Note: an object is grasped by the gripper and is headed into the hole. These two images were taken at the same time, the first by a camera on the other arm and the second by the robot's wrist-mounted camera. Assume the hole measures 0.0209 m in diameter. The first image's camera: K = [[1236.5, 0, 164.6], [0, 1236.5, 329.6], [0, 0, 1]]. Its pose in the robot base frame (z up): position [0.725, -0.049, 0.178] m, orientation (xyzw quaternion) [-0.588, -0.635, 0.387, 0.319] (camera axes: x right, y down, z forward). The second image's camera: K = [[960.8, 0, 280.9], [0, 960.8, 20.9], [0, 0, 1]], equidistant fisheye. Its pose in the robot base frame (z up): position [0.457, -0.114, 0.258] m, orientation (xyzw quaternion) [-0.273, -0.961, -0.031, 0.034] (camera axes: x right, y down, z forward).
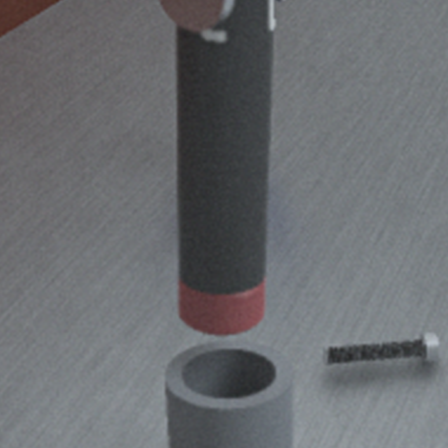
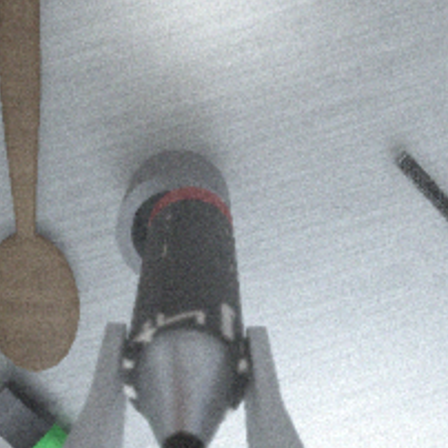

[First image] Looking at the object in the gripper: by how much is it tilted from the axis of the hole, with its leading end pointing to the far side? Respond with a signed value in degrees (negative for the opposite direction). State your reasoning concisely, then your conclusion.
If it were straight, the object would be seen about 61° from end-on
It's seen about 59° from end-on
Its tail end leans 61 - 59 = 2° to the near side, so its leading end points to the far side
=> 2
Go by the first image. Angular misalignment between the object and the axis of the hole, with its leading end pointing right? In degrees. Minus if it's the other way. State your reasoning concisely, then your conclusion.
Leading end at (221, 315)
50 mm back along its center line: (224, 98)
If it were straight, that would be at (214, 96)
The difference has a component of 9.7 px right
At about 5.05 px/mm, that's 9.7 / 5.05 = 1.9 mm
Its tail end leans asin(1.9 / 50) = 2° that way, so its leading end points left
=> -2
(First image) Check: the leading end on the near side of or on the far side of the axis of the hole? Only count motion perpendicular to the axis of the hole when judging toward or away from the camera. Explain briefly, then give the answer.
The first image: leading end at (221, 315), hole at (228, 373)
The second image: leading end at (191, 225), hole at (174, 232)
Let g be the gap along the axis, d the offset away from the first image's camera, and s the offset to the right in the first image
s ≈ -1.2 mm
In the first image it looks 12.7 mm out along the axis: 0.85 g + 0.53 d = 12.7
In the second image it looks -2.0 mm out along the axis: 0.26 g - 0.66 d + 0.71 s = -2.0
Solving: g = 11.1 mm, d = 6.1 mm
=> Far side
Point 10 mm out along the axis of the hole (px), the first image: (227, 333)
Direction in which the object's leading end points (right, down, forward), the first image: [0.01, 0.85, 0.53]
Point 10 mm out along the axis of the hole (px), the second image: (173, 243)
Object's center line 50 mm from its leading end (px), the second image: (187, 309)
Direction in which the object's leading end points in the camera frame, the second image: [-0.08, -0.09, 0.99]
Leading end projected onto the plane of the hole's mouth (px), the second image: (191, 213)
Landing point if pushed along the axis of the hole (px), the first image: (222, 358)
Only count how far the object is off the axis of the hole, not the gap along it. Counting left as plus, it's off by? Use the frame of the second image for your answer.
-4.2 mm
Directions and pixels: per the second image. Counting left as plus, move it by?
4.2 mm
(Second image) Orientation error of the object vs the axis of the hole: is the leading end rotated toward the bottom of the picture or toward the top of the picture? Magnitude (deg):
Up, 3°
